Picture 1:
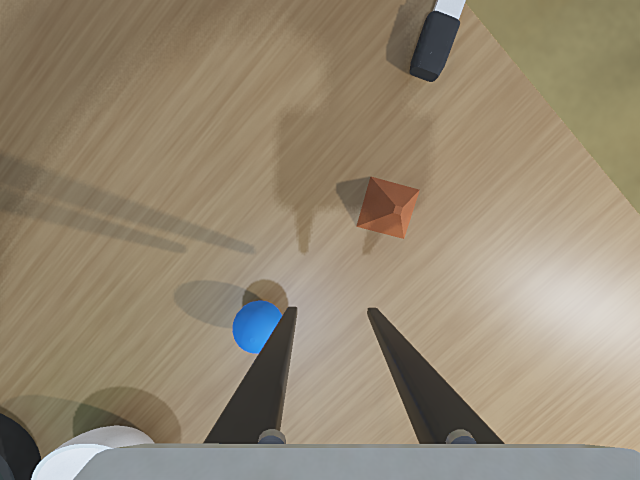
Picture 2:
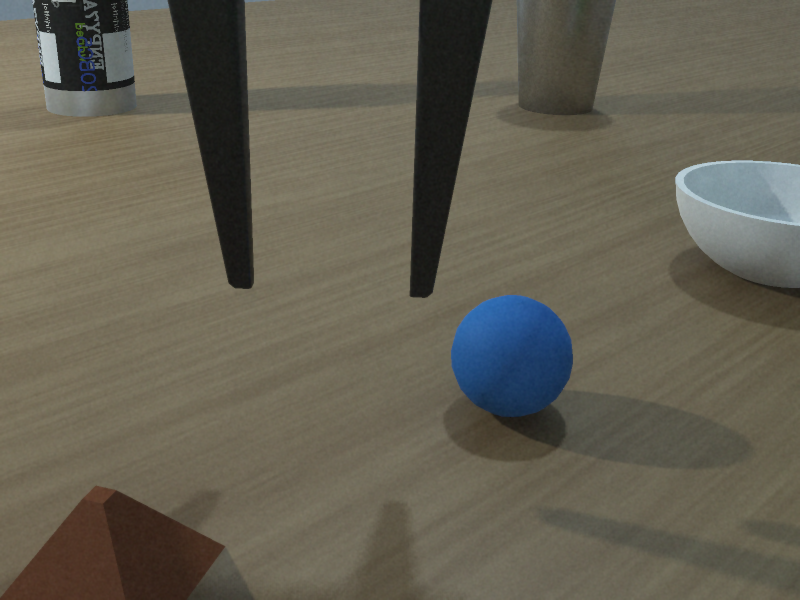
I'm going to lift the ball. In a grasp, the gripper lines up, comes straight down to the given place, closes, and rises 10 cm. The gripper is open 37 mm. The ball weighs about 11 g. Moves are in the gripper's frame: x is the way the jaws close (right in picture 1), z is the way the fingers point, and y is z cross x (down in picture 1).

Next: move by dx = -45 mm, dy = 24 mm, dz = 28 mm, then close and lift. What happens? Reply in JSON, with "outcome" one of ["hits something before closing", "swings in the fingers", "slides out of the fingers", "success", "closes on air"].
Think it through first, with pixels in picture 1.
Open fingertips: (230, 325) and (287, 325)
Their height above the table: 16 mm
Way in: clear.
The fingers overlap it by 16 mm from their tips.
Width at the pads: 32 mm
Once gripped, the pads press on it head-on.
Weight: about 11 g
Center of mass: (258, 326), 1 mm horizontally from the middle of where it's gripped
The pads can hold that.
Answer: {"outcome": "success"}
